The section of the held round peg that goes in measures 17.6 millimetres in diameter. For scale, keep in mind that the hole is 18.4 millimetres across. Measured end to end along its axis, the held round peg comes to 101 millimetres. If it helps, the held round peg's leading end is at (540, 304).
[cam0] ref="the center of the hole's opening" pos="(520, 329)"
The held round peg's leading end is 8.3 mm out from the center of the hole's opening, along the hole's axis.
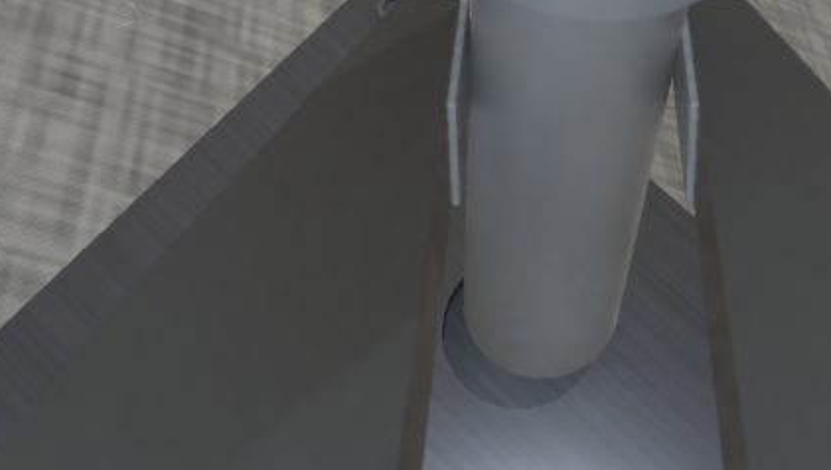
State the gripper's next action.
Swing the held round peg's back end 3.9° left and 12.6° down in the image, pivoting on its tip. Move the held round peg 3 mm left and 1 mm down in the image. Then guide it straight in.

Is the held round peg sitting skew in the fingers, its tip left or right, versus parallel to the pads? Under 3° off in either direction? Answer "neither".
left
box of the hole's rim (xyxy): [442, 252, 597, 408]
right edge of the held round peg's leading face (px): (617, 306)
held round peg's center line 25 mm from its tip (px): (554, 199)
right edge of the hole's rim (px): (597, 329)
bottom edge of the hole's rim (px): (519, 409)
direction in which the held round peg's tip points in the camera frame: [-0.07, 0.58, 0.81]
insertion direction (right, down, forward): [0.00, 0.39, 0.92]
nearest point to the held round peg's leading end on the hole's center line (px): (517, 315)
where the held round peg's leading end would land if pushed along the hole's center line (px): (542, 318)
